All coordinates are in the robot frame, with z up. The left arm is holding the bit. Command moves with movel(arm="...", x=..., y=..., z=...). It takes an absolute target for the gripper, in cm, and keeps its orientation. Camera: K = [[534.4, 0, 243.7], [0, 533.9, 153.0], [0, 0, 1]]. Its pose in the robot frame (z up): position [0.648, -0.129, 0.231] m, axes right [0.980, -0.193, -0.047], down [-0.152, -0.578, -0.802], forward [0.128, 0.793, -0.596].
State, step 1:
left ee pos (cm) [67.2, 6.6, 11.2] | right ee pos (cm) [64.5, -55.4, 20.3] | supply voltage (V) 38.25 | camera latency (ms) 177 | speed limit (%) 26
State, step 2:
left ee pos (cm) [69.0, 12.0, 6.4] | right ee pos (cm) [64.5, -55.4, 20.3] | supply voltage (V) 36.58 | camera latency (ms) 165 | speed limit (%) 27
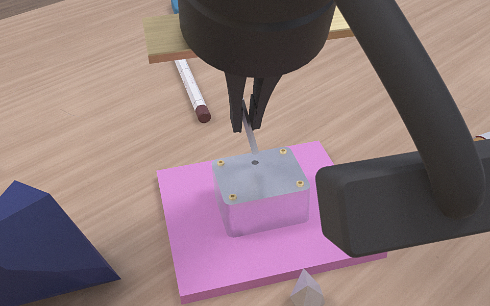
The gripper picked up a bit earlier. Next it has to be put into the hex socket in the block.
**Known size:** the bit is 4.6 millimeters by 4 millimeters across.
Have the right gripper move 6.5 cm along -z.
movel(arm="right", x=64.5, y=-55.4, z=13.8)

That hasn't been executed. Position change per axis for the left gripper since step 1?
[1.8, 5.4, -4.8]

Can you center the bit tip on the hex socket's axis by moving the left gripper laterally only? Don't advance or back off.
movel(arm="left", x=69.0, y=12.3, z=6.4)
